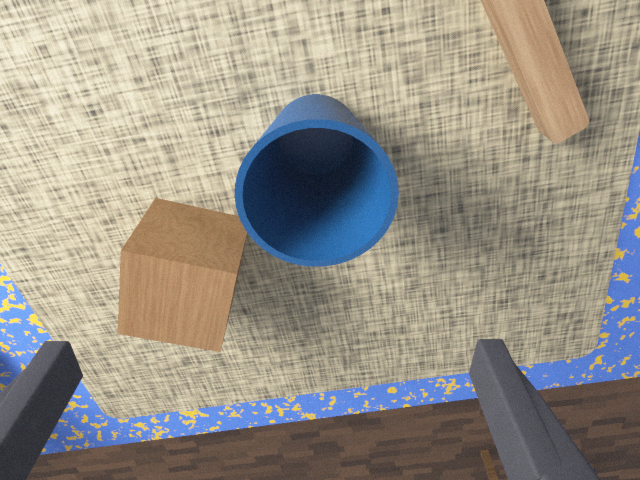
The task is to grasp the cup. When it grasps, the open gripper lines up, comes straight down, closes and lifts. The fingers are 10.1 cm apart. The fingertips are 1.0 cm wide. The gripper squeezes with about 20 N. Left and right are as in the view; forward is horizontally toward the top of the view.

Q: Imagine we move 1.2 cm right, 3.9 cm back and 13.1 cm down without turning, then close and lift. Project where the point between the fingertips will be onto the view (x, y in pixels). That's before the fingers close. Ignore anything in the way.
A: (319, 228)

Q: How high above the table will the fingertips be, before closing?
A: 4.6 cm

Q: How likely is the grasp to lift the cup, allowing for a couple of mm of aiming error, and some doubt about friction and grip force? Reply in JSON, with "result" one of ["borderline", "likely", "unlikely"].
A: {"result": "unlikely"}
